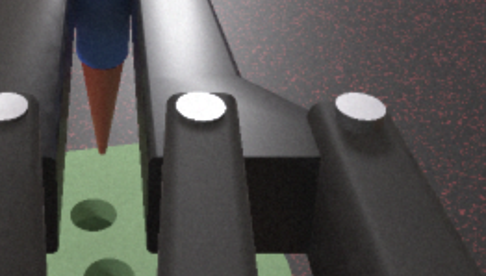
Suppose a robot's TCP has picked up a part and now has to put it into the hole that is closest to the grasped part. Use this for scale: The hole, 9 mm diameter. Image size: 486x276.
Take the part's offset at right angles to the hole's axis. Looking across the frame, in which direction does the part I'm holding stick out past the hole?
To the right.
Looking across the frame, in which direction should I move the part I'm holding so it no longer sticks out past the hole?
To the left.
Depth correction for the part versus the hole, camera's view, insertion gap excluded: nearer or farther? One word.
farther
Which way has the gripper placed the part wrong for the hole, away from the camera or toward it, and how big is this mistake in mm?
Toward the camera, 2 mm.
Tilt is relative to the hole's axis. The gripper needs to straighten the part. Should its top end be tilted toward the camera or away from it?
away
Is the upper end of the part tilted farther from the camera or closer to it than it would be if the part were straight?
closer
